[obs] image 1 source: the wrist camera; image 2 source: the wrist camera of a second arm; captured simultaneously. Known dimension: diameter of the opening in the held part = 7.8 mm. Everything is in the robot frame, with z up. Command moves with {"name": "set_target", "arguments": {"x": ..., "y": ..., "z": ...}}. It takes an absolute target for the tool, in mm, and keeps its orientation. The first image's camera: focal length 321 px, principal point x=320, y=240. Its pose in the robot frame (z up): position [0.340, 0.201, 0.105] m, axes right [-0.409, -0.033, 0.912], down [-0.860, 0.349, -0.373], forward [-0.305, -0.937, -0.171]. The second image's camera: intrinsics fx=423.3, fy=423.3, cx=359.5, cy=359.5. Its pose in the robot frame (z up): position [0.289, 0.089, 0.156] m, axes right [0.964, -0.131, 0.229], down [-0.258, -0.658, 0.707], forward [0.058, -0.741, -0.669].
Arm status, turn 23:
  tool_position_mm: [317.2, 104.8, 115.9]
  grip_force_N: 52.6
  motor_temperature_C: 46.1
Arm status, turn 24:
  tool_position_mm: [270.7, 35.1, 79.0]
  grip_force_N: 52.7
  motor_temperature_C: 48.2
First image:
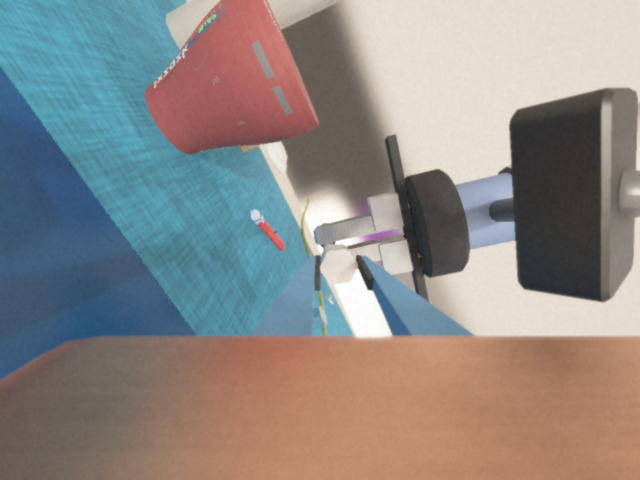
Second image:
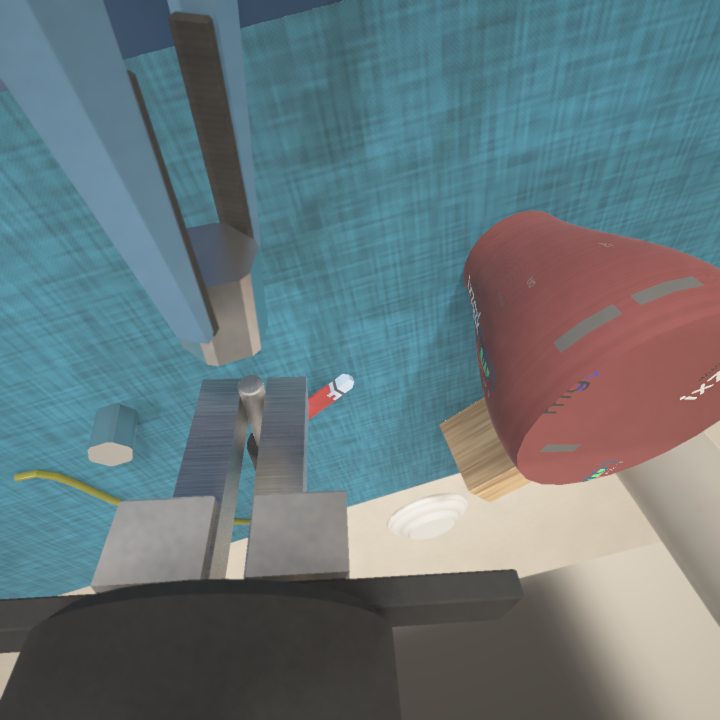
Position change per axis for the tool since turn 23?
[-46.5, -69.7, -36.9]
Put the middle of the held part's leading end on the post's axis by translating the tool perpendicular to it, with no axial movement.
{"name": "set_target", "arguments": {"x": 272.3, "y": 35.3, "z": 74.9}}
